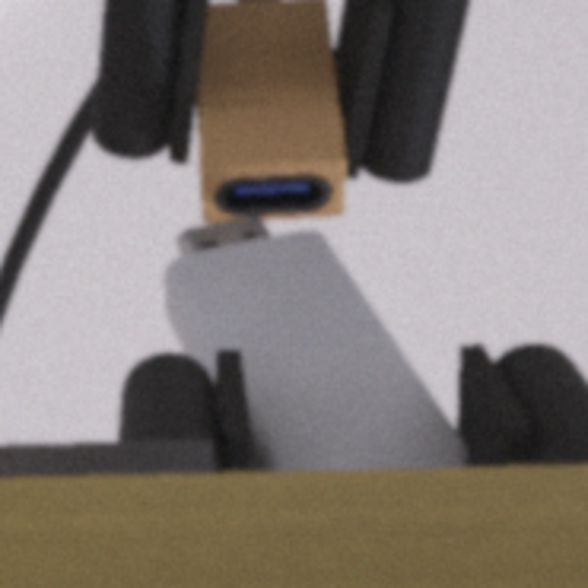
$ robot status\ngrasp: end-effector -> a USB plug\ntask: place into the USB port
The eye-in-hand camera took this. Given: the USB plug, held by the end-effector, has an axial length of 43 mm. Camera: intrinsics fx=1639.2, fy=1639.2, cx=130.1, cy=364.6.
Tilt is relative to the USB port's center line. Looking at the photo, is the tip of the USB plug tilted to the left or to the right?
To the left.
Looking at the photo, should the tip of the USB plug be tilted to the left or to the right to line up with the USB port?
To the right.
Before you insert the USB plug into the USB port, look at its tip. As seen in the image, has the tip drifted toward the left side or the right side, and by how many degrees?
The left side, 17 degrees
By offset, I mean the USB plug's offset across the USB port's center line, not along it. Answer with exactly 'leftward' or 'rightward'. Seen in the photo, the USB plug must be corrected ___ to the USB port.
rightward
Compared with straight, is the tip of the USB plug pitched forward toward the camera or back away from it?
The tip is pitched back away from the camera.
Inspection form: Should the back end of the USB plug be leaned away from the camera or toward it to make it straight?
The back end should be leaned 13° away from the camera.
